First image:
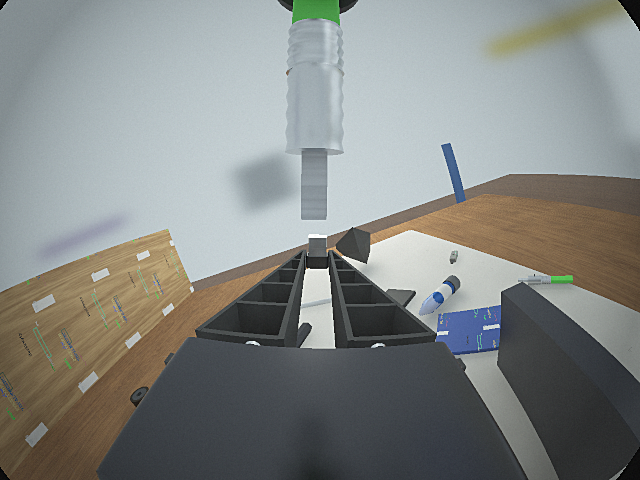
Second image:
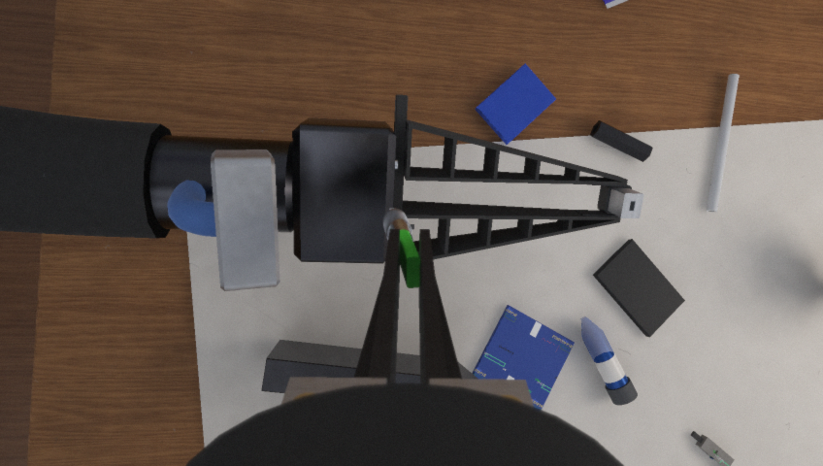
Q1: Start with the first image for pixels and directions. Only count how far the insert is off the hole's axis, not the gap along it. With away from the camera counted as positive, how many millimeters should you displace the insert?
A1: 133 mm
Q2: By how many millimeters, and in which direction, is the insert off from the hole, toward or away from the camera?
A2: 133 mm toward the camera
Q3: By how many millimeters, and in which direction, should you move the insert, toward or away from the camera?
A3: 133 mm away from the camera
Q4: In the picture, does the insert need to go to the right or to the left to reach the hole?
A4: It needs to go to the right.
